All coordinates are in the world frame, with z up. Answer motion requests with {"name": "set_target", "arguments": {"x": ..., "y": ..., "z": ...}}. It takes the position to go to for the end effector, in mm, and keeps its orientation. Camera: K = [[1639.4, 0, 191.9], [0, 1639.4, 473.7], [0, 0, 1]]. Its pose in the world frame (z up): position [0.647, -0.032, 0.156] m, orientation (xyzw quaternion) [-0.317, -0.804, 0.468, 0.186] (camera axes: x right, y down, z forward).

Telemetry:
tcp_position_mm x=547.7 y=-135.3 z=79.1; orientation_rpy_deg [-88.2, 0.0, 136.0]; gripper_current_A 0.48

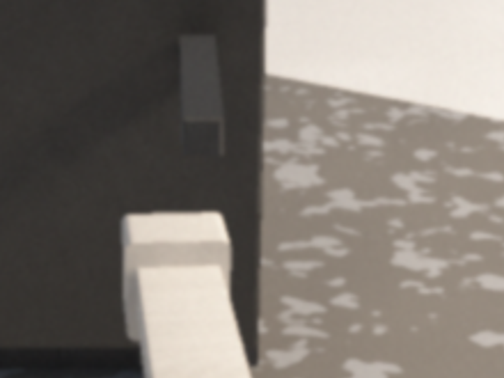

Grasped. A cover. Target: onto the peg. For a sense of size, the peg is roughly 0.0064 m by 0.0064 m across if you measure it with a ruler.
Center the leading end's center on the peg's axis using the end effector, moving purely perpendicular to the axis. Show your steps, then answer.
Now at x=547.7 y=-135.3 z=79.1
Move by x=-3.9 y=3.5 z=-4.7
x: 547.7 - 3.9 = 543.8
y: -135.3 + 3.5 = -131.8
z: 79.1 - 4.7 = 74.4
So: {"name": "set_target", "arguments": {"x": 543.8, "y": -131.8, "z": 74.4}}
